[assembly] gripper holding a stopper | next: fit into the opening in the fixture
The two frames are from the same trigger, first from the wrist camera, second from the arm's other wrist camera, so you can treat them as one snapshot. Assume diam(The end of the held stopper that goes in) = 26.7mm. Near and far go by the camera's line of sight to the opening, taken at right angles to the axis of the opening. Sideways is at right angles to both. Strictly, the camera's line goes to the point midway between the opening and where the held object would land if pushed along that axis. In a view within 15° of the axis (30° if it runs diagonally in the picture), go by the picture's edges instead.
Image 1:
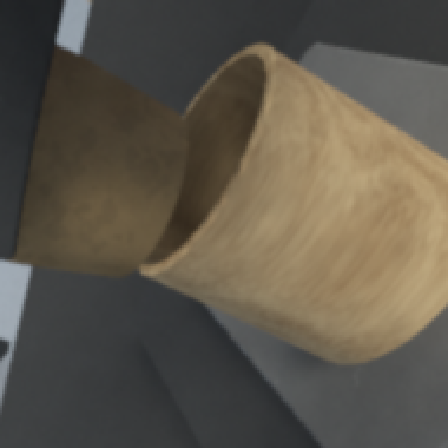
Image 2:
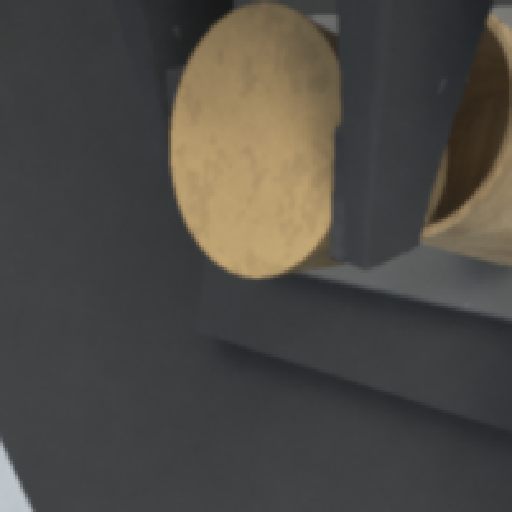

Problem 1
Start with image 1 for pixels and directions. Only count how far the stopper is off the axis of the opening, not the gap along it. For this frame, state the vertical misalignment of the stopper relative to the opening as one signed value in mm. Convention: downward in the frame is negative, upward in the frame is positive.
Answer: -6 mm

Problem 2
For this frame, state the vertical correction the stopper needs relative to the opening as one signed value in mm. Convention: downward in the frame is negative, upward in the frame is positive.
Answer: +6 mm

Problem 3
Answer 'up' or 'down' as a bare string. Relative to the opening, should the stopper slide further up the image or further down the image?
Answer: up

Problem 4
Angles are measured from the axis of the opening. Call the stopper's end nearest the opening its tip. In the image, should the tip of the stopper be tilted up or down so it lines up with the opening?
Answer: down

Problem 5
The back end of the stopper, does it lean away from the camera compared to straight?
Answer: No

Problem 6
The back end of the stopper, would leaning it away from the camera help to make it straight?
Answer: Yes

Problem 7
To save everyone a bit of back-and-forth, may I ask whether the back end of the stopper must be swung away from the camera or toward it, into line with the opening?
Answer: Away

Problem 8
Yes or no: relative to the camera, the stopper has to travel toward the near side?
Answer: Yes

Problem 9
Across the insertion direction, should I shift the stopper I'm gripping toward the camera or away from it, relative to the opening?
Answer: I should shift it toward the camera.
